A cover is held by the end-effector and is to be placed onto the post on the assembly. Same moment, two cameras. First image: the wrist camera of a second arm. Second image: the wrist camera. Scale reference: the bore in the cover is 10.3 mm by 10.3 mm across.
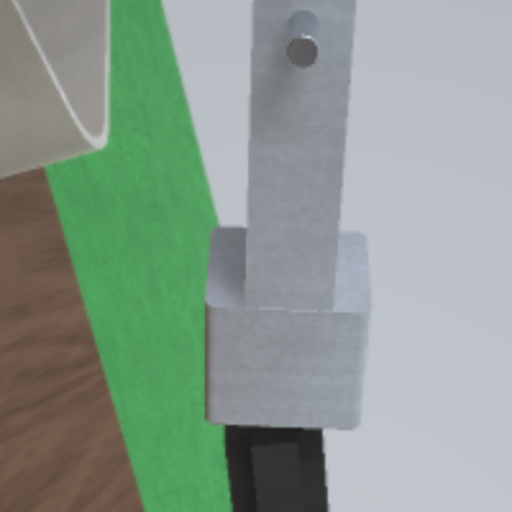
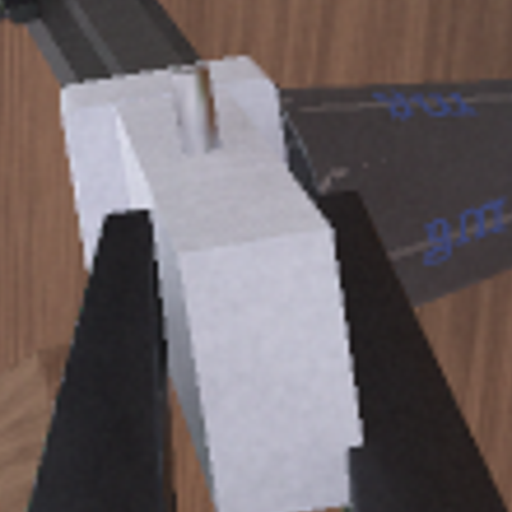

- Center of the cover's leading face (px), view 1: [282, 385]
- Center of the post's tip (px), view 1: [272, 426]
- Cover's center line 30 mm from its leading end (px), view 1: [298, 67]
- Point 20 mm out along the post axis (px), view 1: [252, 214]
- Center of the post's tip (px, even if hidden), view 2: [175, 142]
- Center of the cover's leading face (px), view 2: [171, 167]
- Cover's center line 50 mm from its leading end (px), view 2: [244, 316]
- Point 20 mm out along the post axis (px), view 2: [247, 250]
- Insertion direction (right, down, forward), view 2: [-0.23, -0.41, 0.88]
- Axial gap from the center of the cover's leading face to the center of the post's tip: 4 mm
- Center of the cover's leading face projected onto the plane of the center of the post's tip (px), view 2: [158, 147]
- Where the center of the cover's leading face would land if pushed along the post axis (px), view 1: [286, 425]

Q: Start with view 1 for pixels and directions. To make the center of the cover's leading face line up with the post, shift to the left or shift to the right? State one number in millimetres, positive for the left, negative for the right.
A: 1

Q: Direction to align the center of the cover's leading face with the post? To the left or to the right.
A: Left

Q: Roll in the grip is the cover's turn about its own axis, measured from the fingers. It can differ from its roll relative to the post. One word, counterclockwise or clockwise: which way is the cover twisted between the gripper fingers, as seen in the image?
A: counterclockwise

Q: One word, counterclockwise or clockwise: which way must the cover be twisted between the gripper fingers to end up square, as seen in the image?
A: clockwise

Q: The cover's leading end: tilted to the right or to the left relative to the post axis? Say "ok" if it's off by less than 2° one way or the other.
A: Left

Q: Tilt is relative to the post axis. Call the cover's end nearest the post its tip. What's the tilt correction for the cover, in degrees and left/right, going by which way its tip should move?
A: 6.8° right

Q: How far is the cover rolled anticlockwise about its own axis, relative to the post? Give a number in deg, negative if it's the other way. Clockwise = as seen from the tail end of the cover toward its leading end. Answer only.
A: -2.8

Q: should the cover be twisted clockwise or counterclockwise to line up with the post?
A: counterclockwise

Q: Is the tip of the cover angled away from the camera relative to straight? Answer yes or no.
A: yes

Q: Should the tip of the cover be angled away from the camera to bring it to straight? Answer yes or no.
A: no

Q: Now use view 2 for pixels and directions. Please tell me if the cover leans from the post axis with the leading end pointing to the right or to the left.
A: Right

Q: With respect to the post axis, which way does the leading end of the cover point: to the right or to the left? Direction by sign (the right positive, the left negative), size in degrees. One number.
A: 9.1
